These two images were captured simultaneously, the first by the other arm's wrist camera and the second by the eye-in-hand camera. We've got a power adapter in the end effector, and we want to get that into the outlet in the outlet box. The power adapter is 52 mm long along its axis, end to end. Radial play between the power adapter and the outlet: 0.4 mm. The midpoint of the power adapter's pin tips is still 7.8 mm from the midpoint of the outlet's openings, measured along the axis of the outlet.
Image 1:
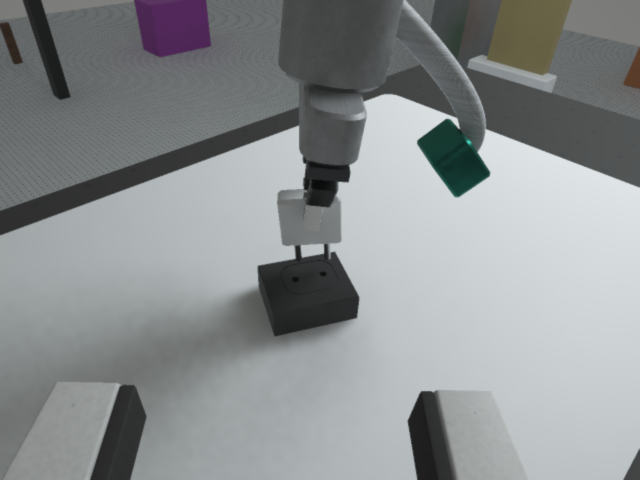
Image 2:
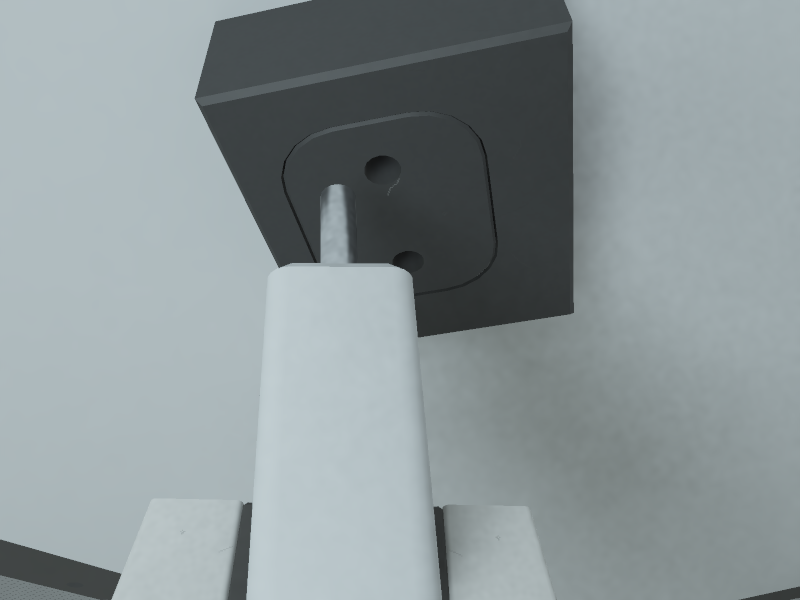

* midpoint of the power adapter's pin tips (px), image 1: (313, 258)
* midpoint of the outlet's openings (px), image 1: (309, 276)
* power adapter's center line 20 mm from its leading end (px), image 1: (311, 235)
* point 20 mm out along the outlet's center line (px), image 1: (309, 253)
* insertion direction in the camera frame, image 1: [-0.03, 0.78, 0.63]
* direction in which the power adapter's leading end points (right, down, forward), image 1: [0.04, 0.76, 0.65]
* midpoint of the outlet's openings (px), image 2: (396, 219)
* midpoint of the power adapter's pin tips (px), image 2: (337, 243)
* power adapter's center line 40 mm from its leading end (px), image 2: (340, 540)
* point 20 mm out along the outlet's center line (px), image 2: (402, 325)
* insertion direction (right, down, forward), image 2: [-0.04, -0.76, 0.65]
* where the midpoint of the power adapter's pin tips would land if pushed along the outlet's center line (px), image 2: (338, 204)
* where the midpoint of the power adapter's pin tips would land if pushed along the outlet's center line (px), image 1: (312, 267)
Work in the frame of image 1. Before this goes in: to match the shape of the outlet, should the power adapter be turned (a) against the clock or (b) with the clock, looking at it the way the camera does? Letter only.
a
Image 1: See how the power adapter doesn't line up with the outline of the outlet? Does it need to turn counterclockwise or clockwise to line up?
counterclockwise
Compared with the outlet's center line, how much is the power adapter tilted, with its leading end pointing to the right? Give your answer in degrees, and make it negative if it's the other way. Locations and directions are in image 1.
4
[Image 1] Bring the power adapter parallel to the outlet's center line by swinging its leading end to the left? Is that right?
yes
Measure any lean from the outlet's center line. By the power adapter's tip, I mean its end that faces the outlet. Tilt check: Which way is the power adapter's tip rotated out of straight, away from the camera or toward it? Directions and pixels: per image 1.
The tip is rotated 2° away from the camera.
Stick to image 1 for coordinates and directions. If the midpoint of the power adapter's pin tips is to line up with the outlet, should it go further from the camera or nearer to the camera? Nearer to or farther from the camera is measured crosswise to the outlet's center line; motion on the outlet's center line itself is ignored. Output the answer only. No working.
nearer
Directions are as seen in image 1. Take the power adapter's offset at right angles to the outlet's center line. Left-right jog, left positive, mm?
2 mm
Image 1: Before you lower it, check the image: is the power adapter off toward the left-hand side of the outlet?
No
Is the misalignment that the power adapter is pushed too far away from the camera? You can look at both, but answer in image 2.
No
